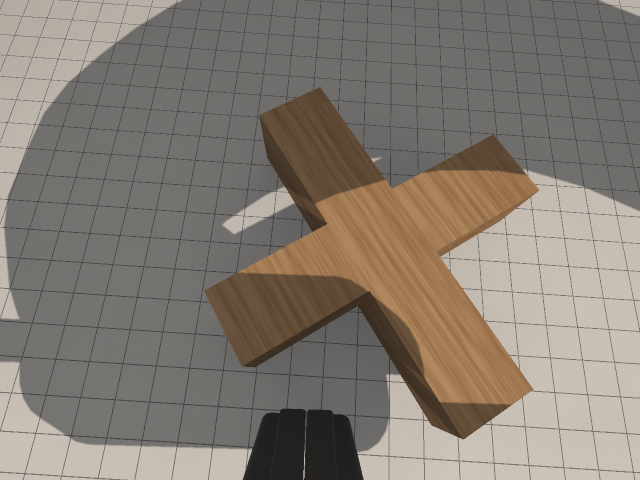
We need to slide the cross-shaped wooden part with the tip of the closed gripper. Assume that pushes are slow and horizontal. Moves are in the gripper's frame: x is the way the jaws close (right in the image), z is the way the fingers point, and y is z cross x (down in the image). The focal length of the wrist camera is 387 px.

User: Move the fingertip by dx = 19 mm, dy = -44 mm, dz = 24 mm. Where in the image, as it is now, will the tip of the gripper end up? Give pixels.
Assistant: [378, 250]

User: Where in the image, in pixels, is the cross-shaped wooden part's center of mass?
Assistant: [374, 250]

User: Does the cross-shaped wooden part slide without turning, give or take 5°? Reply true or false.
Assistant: true

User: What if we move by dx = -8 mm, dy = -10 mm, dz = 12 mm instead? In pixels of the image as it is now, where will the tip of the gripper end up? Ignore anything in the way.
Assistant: [276, 376]
